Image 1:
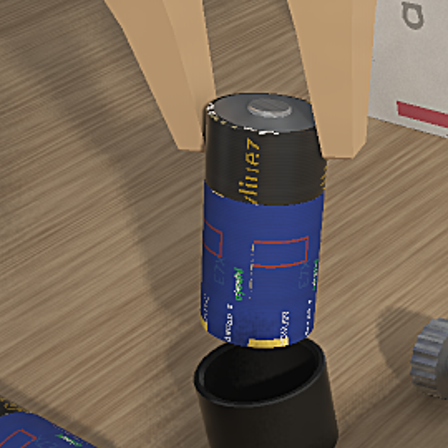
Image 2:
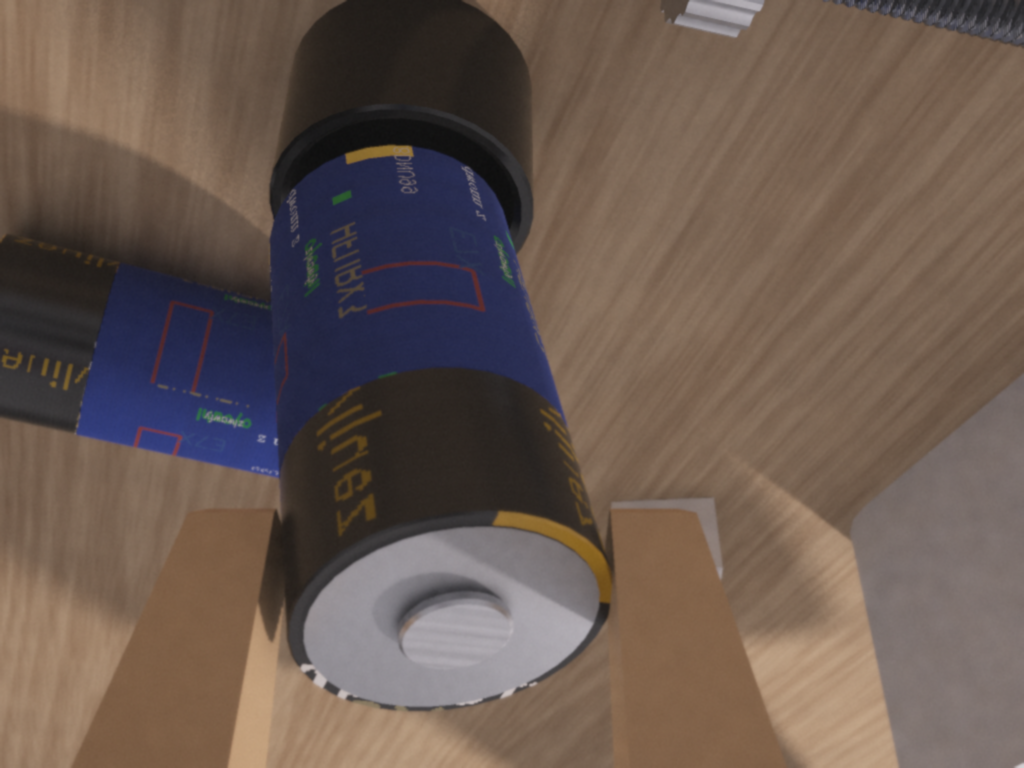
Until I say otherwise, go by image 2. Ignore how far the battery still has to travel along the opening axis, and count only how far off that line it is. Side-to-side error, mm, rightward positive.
-1.0 mm
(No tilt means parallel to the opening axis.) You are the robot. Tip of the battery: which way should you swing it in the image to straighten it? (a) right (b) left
a
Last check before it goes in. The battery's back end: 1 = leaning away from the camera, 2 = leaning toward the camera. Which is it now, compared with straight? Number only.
2
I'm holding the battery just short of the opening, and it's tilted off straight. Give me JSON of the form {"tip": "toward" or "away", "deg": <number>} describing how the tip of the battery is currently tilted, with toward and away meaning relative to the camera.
{"tip": "away", "deg": 10}
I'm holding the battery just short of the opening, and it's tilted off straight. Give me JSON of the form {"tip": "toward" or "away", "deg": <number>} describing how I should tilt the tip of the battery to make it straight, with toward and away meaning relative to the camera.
{"tip": "toward", "deg": 10}
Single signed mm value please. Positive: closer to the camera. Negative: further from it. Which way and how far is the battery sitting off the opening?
3.9
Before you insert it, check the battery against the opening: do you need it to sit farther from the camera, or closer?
Farther
